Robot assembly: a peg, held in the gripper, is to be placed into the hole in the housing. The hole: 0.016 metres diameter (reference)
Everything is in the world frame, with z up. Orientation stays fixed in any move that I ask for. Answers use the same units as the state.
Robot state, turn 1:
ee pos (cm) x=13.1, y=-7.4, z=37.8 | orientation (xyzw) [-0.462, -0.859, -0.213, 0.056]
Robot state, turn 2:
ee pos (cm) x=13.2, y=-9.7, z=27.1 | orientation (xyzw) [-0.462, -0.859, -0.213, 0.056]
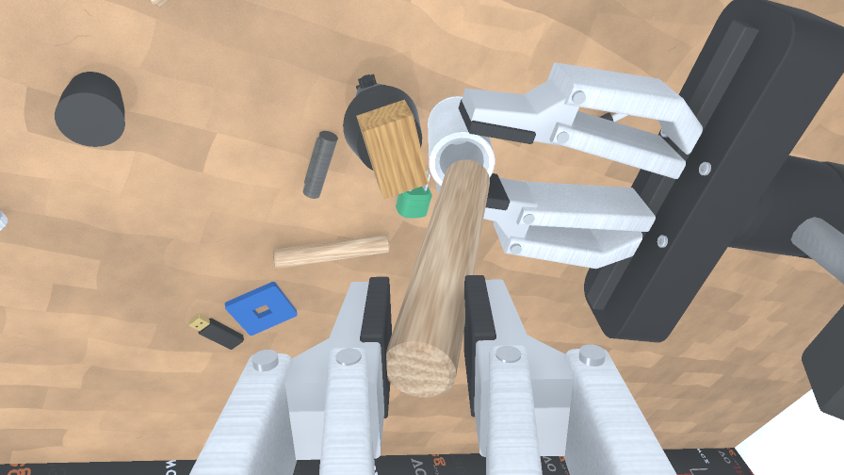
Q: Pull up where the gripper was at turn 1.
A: x=13.1, y=-7.4, z=37.8
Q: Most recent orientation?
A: [-0.462, -0.859, -0.213, 0.056]
